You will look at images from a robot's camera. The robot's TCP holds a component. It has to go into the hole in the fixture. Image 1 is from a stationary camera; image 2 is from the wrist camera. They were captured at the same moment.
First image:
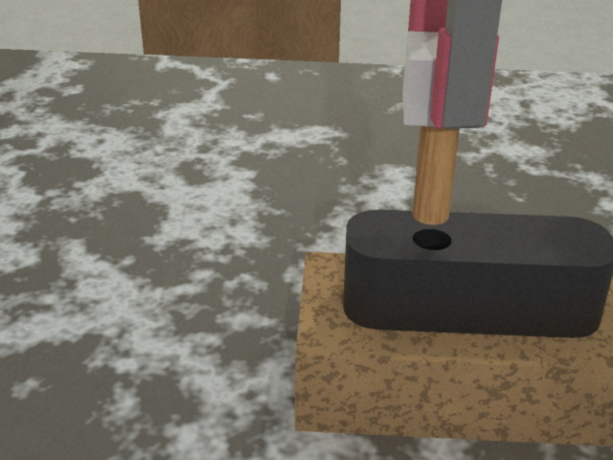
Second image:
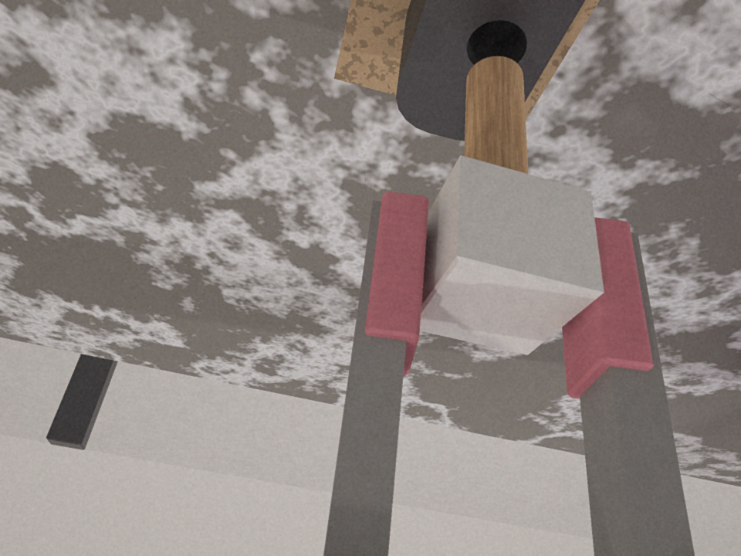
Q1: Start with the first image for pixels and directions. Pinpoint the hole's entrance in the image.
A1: (432, 239)
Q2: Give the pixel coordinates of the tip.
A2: (430, 215)
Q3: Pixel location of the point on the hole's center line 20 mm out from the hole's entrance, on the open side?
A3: (437, 187)
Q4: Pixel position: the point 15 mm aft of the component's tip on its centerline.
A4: (434, 175)
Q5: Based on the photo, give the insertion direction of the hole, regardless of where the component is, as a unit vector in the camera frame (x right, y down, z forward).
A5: [-0.01, 0.84, 0.54]
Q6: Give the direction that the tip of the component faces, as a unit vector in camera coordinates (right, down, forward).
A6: [-0.01, 0.84, 0.54]
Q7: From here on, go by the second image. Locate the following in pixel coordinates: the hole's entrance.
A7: (496, 47)
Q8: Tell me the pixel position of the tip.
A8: (494, 80)
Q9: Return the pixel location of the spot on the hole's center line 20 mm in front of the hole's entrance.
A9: (497, 107)
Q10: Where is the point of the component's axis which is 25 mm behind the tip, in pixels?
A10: (495, 164)
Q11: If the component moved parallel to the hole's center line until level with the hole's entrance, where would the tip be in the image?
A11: (494, 52)
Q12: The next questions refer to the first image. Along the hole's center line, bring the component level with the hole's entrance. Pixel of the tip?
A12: (427, 239)
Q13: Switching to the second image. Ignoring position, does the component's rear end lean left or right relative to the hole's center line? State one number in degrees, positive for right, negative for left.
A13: 0
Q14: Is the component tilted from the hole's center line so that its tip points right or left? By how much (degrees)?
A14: 0°
